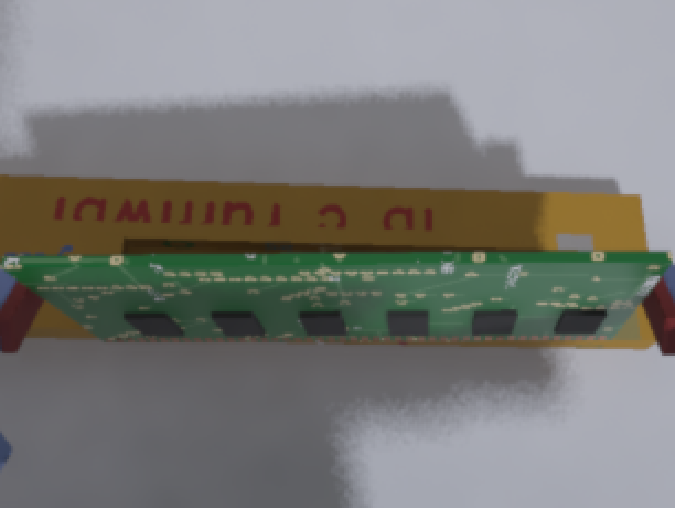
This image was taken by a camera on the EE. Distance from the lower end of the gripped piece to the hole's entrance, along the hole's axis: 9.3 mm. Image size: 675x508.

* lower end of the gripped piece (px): (356, 336)
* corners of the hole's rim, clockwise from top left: (125, 237), (589, 250), (591, 268), (122, 256)
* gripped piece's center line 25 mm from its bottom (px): (346, 304)
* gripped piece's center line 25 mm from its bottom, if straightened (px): (366, 304)
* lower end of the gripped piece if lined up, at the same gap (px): (365, 239)
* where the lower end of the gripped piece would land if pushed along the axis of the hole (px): (353, 347)
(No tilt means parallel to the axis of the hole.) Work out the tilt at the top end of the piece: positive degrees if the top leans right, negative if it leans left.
-7°
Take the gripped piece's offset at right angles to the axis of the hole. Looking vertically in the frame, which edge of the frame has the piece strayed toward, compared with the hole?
The bottom edge
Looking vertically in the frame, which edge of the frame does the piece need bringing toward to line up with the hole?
The top edge
